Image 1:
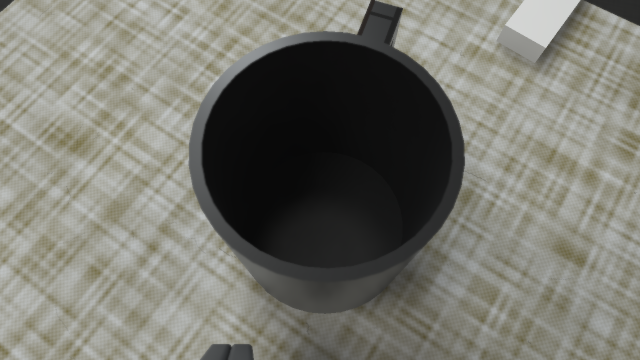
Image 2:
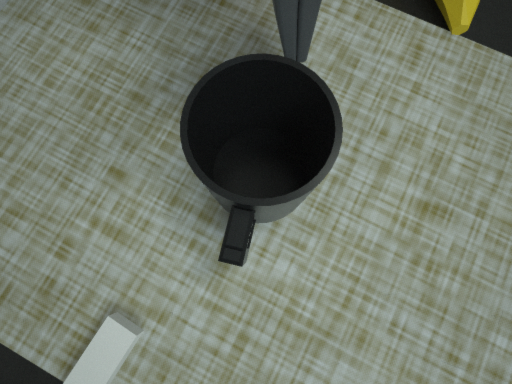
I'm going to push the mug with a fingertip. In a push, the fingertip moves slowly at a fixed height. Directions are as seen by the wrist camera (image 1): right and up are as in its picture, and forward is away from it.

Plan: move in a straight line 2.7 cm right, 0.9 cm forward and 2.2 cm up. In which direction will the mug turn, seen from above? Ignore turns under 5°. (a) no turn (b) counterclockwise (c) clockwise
b

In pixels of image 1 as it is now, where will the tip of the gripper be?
(322, 270)
